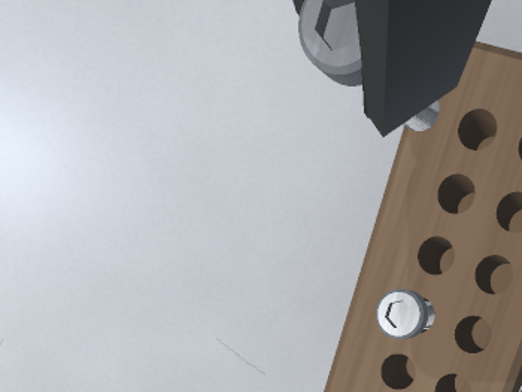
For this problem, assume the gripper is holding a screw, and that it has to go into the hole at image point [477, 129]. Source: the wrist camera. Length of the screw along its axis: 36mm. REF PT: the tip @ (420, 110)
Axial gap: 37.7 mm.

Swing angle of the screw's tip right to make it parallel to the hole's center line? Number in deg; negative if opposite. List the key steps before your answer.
Tip at (420, 110)
30 mm back along its center line: (357, 40)
If it were straight, that would be at (353, 30)
The difference has a component of 3.7 px right
At about 9.06 px/mm, that's 3.7 / 9.06 = 0.4 mm
Its rear end leans asin(0.4 / 30) = 1° that way, so its tip points left
Answer: 1
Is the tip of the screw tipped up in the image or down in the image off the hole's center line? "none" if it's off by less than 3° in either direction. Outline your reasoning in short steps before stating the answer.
Tip at (420, 110)
30 mm back along its center line: (357, 40)
If it were straight, that would be at (353, 30)
The difference has a component of 10.0 px down in the image
At about 10.24 px/mm, that's 10.0 / 10.24 = 1.0 mm
Its rear end leans asin(1.0 / 30) = 2° that way, so its tip points up in the image
Answer: none
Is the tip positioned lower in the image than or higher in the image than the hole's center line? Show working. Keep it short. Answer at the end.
Tip at (420, 110), hole at (477, 129)
Gap along the axis ≈ 37.7 mm
Pushed straight in, it lands at (465, 164)
Its miss has a component of 34.3 px down in the image
Scale that way ≈ 5.45 px/mm
Offset = 34.3 / 5.45 = 6.3 mm
Answer: Lower
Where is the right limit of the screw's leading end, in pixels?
(439, 108)
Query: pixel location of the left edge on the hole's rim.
(458, 131)
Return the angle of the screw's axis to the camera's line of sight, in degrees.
19°
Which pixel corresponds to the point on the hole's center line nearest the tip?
(435, 62)
